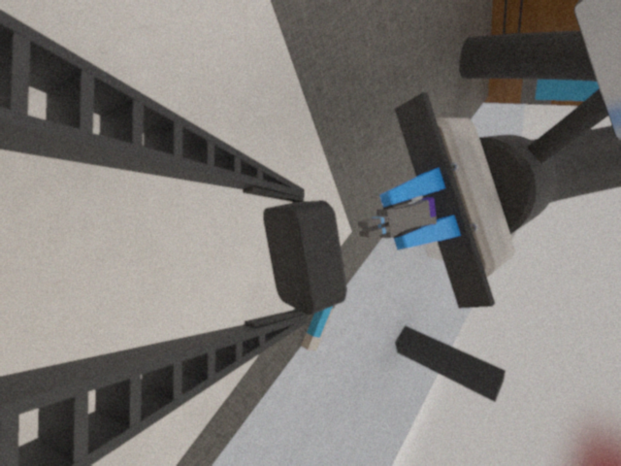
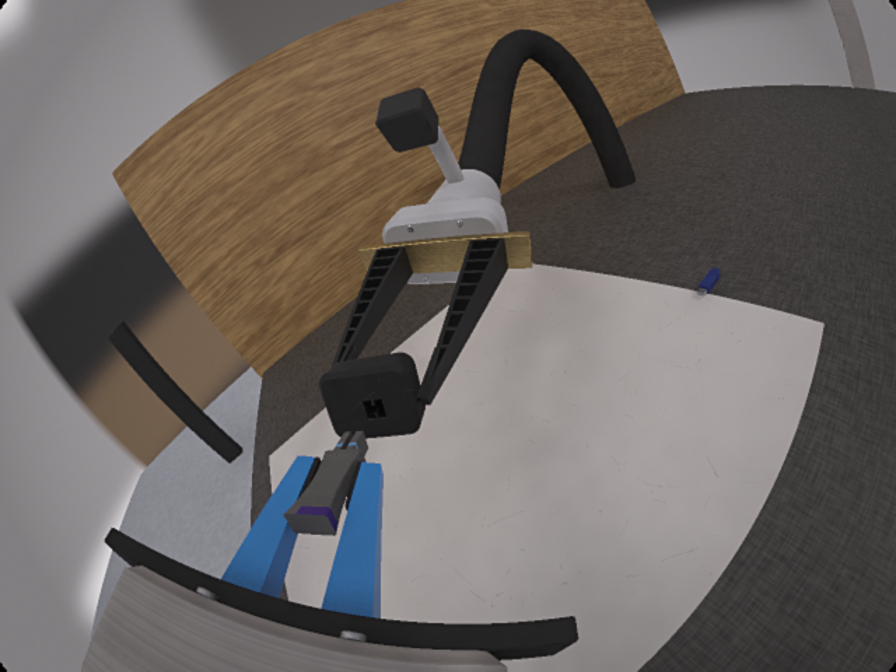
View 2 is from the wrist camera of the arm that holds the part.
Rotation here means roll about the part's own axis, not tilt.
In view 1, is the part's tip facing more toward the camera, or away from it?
Toward
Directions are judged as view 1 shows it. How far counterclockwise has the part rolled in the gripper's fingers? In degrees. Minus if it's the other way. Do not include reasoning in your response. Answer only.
-12
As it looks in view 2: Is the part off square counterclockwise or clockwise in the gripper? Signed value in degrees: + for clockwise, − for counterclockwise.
-12
